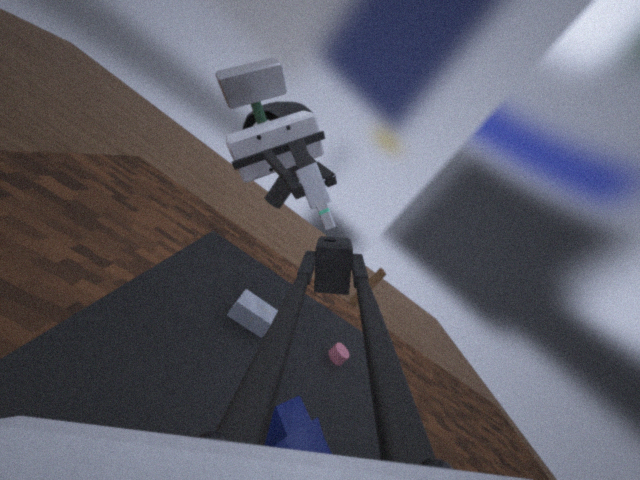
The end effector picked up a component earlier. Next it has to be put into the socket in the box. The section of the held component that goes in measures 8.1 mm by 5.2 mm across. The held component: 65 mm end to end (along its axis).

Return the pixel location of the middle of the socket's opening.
(329, 240)

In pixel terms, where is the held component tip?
(330, 228)

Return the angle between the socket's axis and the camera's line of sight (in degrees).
74°

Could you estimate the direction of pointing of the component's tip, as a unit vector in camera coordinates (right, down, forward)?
[0.37, 0.93, 0.06]

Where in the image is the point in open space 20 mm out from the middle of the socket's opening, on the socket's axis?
(331, 212)

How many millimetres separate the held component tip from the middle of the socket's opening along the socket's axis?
7.6 mm

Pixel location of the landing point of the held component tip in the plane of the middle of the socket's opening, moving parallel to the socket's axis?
(329, 238)

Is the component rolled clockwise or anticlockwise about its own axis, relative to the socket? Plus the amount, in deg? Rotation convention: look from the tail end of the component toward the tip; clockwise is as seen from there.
Hard to tell from this view: somewhere between 33° clockwise and 8° anticlockwise. I'd look again from closer, or from another side.

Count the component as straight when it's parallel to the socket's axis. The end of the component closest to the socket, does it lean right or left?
It leans right.

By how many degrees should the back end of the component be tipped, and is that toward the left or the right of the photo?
25°, toward the right.

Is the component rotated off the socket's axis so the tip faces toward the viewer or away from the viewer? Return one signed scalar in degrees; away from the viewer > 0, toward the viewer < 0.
-11

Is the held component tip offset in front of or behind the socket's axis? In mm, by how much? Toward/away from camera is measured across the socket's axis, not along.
Hard to tell from this view: somewhere between 2.0 mm behind and 13.0 mm behind. I'd look again from closer, or from another side.
